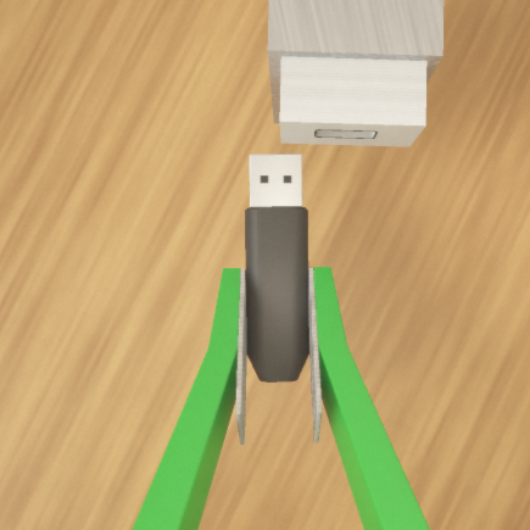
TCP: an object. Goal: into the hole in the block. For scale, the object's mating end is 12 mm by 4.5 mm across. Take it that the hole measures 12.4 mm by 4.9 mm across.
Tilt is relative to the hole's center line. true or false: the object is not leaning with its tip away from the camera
true
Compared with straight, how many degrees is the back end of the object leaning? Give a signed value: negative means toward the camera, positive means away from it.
+4.7°
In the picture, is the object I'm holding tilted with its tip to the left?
Yes
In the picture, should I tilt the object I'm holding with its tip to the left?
No
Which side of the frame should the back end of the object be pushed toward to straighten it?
Left
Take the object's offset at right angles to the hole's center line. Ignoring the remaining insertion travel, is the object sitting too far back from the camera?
Yes.
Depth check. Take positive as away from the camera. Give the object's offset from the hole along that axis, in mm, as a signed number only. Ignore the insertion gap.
+9.1
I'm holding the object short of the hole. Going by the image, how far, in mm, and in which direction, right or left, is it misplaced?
15.4 mm, left
